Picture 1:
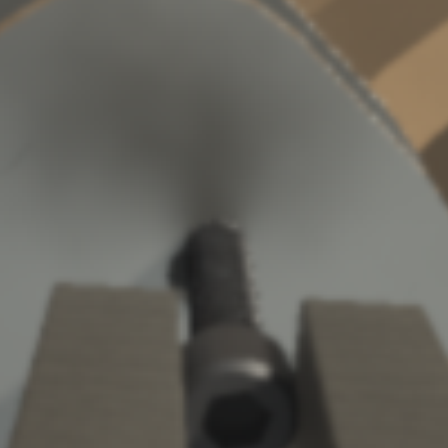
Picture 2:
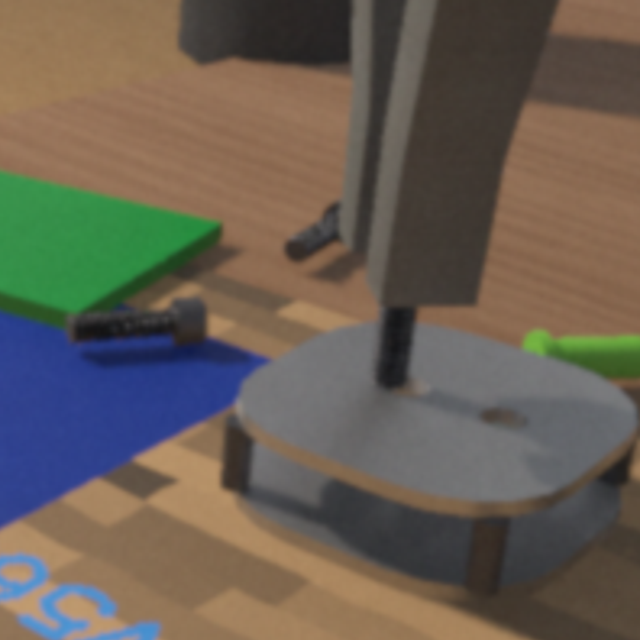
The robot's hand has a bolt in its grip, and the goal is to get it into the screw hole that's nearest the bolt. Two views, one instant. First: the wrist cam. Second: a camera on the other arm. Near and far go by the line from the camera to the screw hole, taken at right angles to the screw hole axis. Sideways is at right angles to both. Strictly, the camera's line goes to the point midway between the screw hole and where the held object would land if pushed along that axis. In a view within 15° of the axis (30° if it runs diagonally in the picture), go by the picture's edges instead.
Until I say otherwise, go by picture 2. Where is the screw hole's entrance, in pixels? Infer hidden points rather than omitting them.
[406, 385]
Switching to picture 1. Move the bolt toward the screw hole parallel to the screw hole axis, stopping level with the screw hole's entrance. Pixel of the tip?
[216, 246]
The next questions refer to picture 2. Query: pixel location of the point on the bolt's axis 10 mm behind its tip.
[395, 327]
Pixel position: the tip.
[388, 382]
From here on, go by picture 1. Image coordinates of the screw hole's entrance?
[206, 273]
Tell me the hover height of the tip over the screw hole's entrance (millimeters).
0 mm
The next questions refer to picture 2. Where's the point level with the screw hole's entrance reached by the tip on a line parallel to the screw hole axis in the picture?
[388, 383]
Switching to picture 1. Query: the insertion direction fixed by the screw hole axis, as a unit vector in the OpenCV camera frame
[-0.07, -0.28, 0.96]
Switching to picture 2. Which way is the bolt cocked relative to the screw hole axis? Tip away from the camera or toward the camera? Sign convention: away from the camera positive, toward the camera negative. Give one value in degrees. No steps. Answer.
+3
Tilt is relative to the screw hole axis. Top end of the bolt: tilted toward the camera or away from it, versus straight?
Toward
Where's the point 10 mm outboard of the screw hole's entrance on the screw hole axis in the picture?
[413, 329]
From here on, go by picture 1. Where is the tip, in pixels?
[216, 248]
